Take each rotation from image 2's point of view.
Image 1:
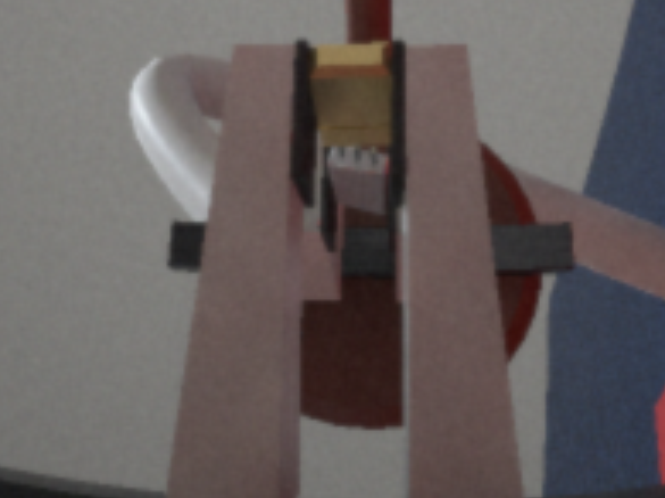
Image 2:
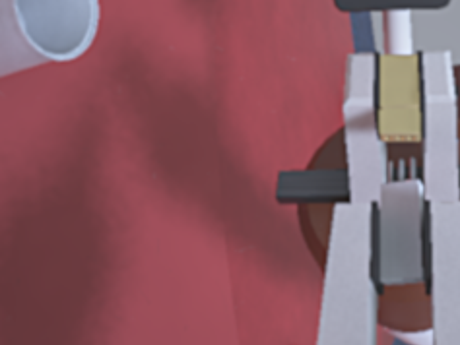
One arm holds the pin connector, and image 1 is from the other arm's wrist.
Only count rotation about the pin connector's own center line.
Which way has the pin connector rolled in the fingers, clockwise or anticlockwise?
anticlockwise
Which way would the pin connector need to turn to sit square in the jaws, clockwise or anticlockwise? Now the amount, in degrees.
14.2° clockwise
